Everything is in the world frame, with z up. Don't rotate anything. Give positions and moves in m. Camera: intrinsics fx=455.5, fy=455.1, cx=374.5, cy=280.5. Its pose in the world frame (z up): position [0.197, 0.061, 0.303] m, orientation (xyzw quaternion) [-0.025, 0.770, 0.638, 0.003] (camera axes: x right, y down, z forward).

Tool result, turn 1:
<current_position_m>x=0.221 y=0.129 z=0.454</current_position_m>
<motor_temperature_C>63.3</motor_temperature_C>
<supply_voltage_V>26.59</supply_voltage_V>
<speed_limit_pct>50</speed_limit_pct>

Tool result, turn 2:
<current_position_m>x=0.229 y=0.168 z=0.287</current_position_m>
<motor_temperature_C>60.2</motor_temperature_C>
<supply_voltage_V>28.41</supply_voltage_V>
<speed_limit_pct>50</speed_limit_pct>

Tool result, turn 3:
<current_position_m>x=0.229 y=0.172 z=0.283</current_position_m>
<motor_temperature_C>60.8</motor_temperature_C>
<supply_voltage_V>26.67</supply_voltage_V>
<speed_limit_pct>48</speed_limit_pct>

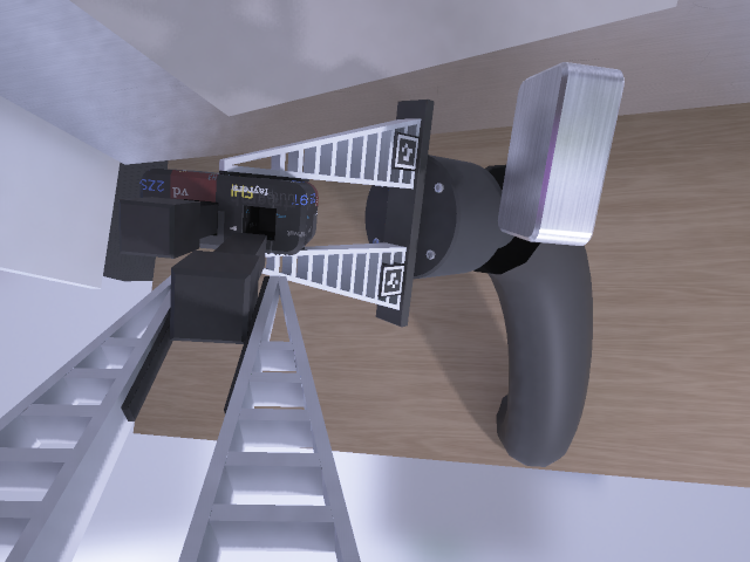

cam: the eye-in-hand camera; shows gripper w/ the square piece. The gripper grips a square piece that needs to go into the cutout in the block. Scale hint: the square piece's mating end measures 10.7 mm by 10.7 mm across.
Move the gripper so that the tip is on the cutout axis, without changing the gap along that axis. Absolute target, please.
x=0.229 y=0.169 z=0.276

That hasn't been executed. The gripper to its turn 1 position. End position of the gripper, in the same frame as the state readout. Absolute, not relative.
x=0.221 y=0.129 z=0.454
